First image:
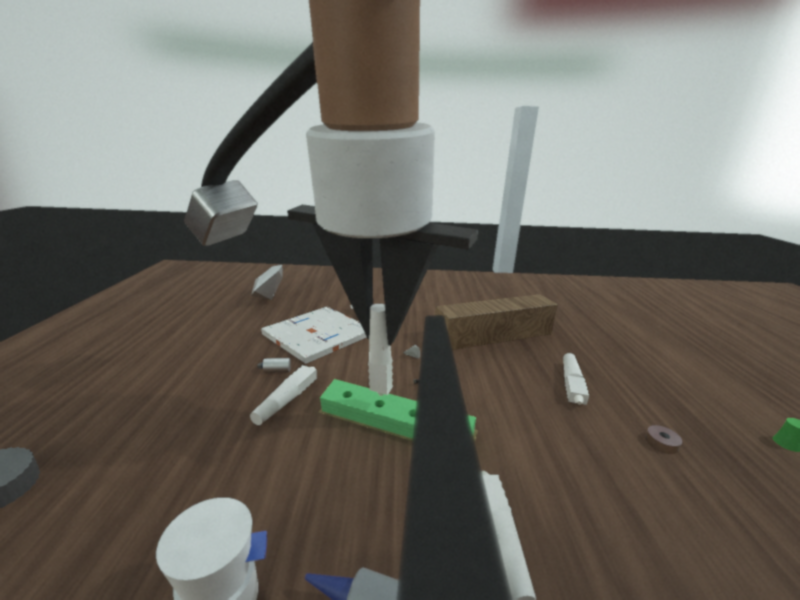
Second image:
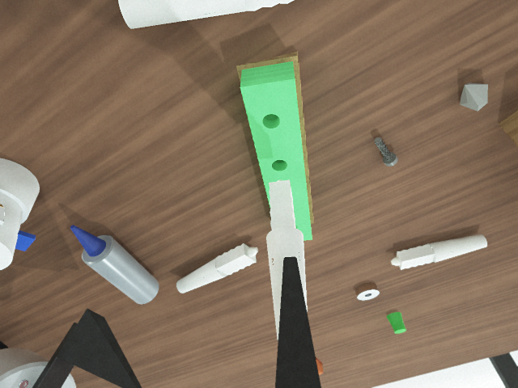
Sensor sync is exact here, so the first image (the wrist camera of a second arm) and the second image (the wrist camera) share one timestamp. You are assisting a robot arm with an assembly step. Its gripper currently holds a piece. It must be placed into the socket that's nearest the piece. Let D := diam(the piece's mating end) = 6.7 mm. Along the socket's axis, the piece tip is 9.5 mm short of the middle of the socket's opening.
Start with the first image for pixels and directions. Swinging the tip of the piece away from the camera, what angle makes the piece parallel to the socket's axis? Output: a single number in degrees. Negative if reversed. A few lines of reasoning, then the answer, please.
If it were straight, the piece would be seen about 46° from end-on
It's seen about 48° from end-on
Its tail end leans 48 - 46 = 2° away from the camera, so its tip points toward the camera
=> 2

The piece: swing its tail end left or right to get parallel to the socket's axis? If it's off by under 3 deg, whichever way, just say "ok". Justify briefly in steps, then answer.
Tip at (381, 394)
50 mm back along its center line: (379, 337)
If it were straight, that would be at (378, 338)
The difference has a component of 1.2 px right
At about 1.52 px/mm, that's 1.2 / 1.52 = 0.8 mm
Its tail end leans asin(0.8 / 50) = 1° that way, so its tip points left
=> ok

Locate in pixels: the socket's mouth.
(379, 403)

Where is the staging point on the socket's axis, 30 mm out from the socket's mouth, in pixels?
(377, 372)

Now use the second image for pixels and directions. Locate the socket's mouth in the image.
(279, 165)

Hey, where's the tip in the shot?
(280, 181)

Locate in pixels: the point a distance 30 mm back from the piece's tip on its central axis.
(284, 233)

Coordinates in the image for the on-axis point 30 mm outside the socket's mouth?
(281, 213)

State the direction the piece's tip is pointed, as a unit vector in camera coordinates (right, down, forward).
[-0.01, -0.75, 0.66]

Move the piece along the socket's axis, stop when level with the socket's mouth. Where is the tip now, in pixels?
(279, 168)

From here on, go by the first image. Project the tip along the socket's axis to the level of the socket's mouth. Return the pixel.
(381, 404)
